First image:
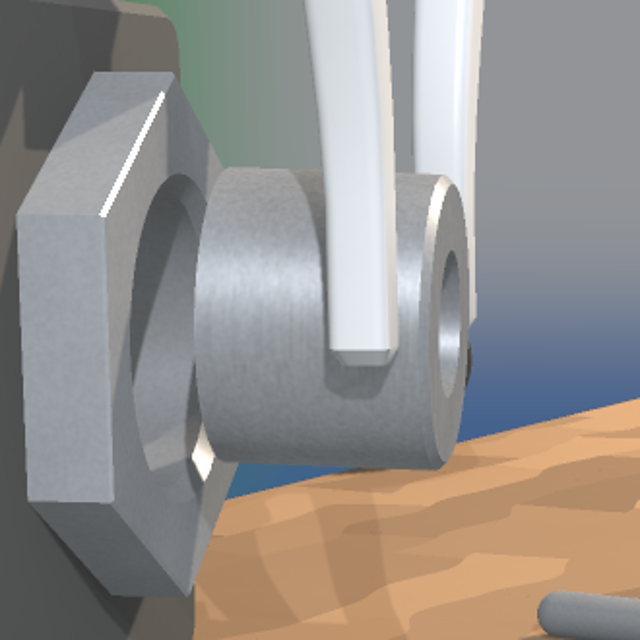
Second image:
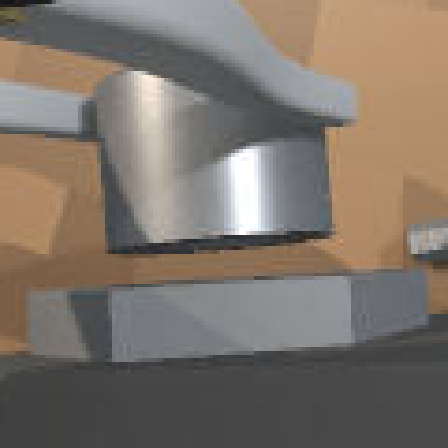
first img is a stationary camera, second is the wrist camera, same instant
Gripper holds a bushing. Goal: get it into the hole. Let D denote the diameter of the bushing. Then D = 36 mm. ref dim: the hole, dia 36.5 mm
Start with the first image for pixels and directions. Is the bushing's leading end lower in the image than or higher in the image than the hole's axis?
Higher
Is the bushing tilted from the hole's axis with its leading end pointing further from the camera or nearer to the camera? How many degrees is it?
Nearer, 3°
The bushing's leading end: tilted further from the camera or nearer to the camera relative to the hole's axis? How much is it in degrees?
Nearer, 3°
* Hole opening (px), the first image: (182, 339)
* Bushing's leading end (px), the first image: (229, 315)
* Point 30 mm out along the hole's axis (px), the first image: (422, 343)
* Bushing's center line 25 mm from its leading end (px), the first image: (431, 323)
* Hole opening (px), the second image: (237, 279)
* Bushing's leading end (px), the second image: (224, 244)
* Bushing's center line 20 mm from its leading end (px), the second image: (214, 125)
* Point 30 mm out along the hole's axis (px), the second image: (228, 102)
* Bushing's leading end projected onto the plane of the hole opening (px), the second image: (226, 279)
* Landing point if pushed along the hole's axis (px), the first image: (182, 315)
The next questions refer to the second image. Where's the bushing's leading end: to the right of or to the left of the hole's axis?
Left
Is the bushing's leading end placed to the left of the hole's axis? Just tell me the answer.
Yes
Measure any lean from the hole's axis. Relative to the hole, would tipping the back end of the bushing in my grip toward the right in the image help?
Yes
